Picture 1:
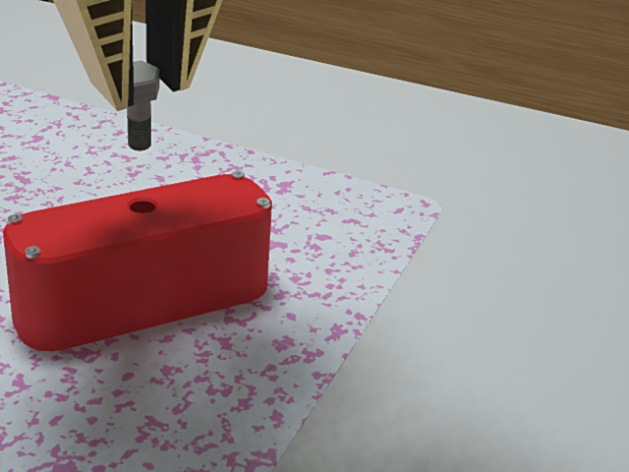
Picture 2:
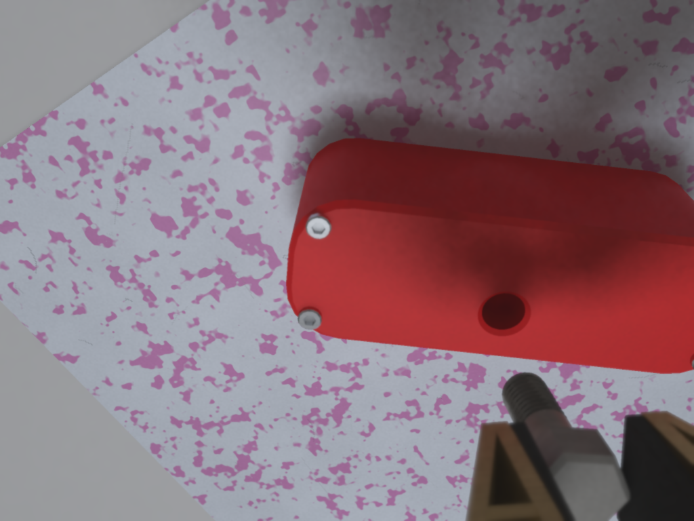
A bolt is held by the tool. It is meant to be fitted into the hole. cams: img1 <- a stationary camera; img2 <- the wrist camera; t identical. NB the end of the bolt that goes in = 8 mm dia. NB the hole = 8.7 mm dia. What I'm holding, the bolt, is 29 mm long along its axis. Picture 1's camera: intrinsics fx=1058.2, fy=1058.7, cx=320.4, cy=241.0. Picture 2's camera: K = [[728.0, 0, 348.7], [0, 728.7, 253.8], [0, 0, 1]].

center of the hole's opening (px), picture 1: [142, 205]
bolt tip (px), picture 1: [139, 144]
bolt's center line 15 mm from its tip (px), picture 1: [138, 107]
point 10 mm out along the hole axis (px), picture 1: [141, 179]
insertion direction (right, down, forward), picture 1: [-0.07, 0.84, 0.54]
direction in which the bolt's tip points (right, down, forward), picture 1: [-0.10, 0.72, 0.69]
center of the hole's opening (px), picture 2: [504, 314]
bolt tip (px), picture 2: [523, 391]
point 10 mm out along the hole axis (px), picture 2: [512, 343]
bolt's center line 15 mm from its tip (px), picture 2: [550, 439]
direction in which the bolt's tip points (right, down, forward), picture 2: [-0.04, -0.31, 0.95]
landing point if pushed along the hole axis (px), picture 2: [503, 319]
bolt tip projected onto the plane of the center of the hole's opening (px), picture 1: [140, 203]
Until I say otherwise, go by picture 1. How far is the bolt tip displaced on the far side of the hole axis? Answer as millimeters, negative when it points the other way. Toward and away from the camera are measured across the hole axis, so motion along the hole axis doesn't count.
1.1
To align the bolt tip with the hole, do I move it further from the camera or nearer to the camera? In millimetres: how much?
nearer, 1.1 mm
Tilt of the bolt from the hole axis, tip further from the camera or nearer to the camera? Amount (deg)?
further, 10.7 degrees
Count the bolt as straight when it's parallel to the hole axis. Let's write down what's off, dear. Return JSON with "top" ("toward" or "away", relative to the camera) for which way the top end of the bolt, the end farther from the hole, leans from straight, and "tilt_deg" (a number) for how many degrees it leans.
{"top": "toward", "tilt_deg": 10.7}
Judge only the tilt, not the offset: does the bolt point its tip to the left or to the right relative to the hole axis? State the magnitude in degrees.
left, 0.1 degrees
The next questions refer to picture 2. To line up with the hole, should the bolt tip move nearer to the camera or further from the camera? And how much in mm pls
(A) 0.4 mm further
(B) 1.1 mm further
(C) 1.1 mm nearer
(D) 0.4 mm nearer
C
